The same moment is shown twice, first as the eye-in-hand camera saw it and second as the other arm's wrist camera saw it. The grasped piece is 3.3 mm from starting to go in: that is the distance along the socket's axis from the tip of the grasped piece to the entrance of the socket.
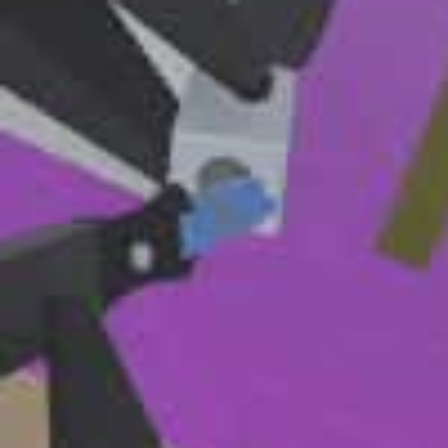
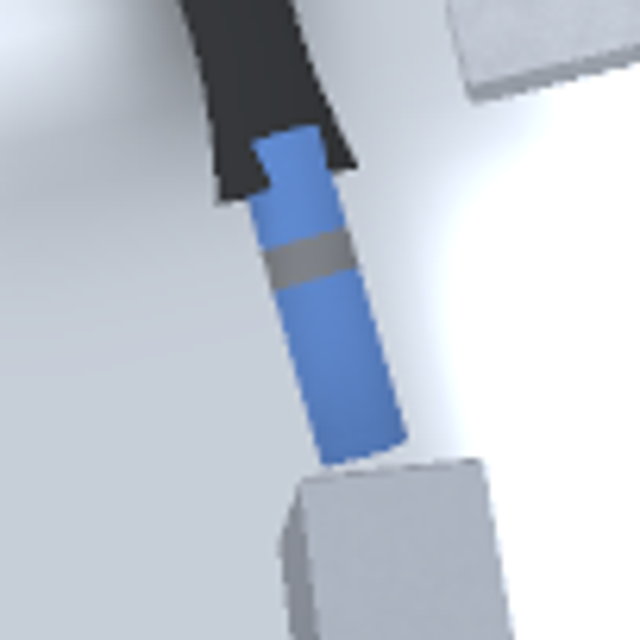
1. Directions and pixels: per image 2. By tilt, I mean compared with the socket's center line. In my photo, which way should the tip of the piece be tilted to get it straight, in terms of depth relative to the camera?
Toward the camera
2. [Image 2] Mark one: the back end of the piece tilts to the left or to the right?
left
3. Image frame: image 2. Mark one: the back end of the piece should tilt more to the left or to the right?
right
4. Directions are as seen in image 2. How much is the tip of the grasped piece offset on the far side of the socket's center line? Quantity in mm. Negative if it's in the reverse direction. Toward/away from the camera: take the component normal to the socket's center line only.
2
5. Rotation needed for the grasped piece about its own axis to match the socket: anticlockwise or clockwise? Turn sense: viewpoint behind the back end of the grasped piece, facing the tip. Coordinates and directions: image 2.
Clockwise
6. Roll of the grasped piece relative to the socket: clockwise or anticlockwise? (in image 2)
Anticlockwise
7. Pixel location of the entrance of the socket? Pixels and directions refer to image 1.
(224, 184)
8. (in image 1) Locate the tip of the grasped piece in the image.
(245, 202)
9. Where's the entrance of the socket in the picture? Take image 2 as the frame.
(377, 496)
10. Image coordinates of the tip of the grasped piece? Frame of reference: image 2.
(365, 453)
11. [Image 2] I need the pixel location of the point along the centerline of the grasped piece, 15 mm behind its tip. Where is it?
(295, 207)
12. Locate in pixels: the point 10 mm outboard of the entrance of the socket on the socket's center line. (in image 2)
(354, 331)
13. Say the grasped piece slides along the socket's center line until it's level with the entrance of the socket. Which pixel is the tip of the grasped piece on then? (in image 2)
(373, 508)
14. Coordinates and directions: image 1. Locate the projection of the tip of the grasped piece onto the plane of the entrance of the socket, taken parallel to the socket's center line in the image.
(247, 188)
